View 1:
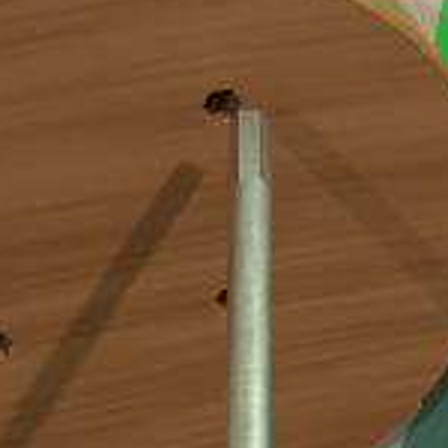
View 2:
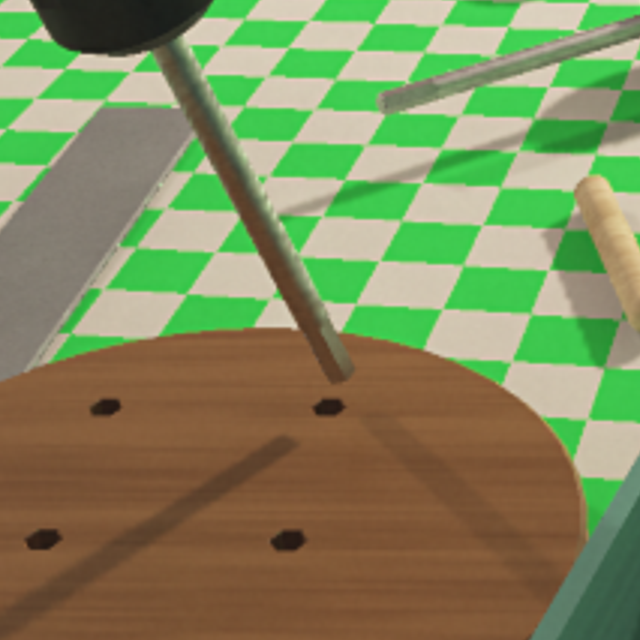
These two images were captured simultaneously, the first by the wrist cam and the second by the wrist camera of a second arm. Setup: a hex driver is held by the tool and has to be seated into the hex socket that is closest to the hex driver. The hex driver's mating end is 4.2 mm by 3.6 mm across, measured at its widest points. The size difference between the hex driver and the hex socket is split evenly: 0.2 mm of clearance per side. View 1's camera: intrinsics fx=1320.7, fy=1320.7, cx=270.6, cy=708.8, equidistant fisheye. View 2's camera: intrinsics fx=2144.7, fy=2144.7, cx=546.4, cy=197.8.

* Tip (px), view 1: [249, 119]
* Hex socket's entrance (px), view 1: [221, 106]
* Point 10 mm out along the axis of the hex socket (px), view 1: [242, 154]
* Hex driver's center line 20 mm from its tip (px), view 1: [248, 268]
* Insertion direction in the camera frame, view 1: [-0.24, -0.82, 0.52]
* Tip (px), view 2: [341, 373]
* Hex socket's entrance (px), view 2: [328, 407]
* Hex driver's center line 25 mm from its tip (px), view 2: [268, 235]
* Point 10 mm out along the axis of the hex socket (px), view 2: [321, 340]
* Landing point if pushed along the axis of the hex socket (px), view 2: [344, 404]
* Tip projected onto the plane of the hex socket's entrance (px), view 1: [239, 98]
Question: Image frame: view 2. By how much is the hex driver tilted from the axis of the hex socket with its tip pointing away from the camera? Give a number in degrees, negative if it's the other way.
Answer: 12
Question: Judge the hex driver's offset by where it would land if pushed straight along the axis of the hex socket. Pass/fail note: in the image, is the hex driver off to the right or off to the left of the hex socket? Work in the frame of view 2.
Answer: Off to the right
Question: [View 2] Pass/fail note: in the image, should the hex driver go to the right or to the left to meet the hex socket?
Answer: To the left
